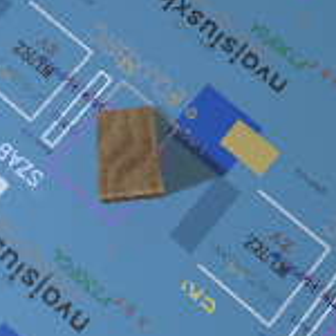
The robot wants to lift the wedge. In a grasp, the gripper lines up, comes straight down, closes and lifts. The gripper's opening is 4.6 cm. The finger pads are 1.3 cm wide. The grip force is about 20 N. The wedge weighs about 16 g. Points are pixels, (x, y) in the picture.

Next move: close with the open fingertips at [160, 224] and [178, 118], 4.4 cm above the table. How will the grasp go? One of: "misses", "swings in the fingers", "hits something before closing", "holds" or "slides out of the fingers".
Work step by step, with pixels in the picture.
Way in: clear.
Between the pads: nothing. They close 0.9 cm short of it.
Answer: misses
